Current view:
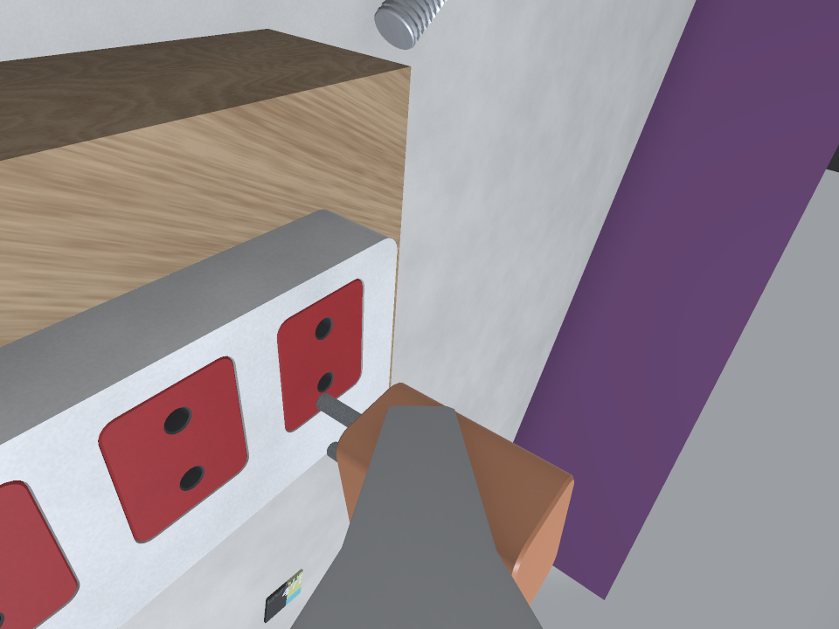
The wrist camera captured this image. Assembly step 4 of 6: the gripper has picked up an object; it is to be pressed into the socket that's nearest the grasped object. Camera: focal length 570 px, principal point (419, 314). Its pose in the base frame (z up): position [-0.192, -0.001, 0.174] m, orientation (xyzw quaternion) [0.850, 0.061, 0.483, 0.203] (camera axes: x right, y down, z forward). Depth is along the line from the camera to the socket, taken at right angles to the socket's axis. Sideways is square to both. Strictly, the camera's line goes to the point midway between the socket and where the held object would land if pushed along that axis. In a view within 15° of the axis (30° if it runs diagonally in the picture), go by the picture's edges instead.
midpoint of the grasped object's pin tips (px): (326, 425)
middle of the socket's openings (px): (325, 356)
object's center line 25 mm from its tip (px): (402, 473)
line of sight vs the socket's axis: 57°
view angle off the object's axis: 58°
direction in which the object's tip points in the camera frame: [-0.79, -0.37, 0.48]
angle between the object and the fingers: 54°
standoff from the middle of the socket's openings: 1.2 cm
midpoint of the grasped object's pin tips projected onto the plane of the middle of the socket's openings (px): (295, 403)
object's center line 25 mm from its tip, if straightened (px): (402, 476)
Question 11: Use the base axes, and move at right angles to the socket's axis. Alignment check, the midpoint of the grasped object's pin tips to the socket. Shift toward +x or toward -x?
+x
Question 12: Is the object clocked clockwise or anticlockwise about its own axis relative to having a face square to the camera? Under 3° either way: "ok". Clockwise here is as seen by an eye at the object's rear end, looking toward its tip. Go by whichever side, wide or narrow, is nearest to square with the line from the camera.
clockwise
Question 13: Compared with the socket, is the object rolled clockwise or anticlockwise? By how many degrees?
anticlockwise, 7°
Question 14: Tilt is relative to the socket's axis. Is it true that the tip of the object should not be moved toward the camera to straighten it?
No
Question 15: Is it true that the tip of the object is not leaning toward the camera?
Yes
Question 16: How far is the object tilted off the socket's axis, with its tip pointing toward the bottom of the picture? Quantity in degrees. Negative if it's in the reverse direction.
1
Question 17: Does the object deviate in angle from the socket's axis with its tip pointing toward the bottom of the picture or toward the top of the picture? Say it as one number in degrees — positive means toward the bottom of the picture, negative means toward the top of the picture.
1
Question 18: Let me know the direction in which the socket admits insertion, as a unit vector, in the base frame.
[0.00, 0.00, -1.00]
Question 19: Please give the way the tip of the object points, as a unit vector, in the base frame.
[0.02, -0.04, -1.00]
